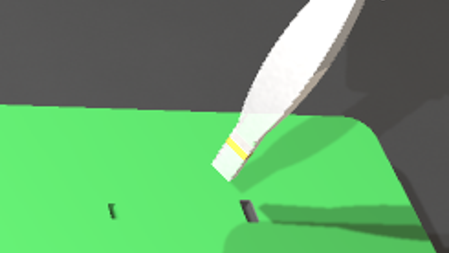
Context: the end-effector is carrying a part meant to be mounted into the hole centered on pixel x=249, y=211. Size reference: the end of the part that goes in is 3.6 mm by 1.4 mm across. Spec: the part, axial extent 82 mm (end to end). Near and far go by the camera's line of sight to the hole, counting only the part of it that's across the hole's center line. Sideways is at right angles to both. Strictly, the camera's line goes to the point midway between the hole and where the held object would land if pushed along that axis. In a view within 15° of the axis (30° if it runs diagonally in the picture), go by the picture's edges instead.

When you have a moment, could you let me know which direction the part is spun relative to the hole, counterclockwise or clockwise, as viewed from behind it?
Counterclockwise
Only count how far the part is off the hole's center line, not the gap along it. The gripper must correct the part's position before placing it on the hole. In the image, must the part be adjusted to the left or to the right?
To the right
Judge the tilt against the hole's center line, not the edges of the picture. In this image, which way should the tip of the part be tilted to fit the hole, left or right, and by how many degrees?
Right, 2 degrees
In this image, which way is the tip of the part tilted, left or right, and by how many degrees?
Left, 2 degrees
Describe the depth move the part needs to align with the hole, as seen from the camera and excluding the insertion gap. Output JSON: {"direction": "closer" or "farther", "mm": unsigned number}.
{"direction": "farther", "mm": 5.8}
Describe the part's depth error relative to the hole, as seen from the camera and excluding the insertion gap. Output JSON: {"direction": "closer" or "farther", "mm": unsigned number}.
{"direction": "closer", "mm": 5.8}
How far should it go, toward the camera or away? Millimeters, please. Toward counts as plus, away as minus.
-5.8 mm
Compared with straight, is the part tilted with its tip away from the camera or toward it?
It's tilted with its tip away from the camera.
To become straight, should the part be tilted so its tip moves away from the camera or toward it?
It should be tilted so its tip moves toward the camera.
